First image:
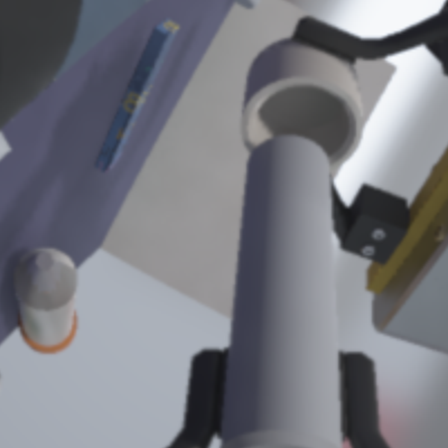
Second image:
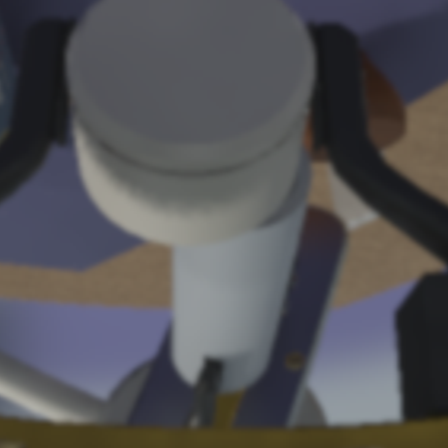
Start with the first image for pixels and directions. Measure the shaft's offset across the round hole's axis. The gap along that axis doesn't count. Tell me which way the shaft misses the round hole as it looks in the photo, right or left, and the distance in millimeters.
Left, 3.7 millimeters

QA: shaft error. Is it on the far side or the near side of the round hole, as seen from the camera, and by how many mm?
Far side, 7.7 mm
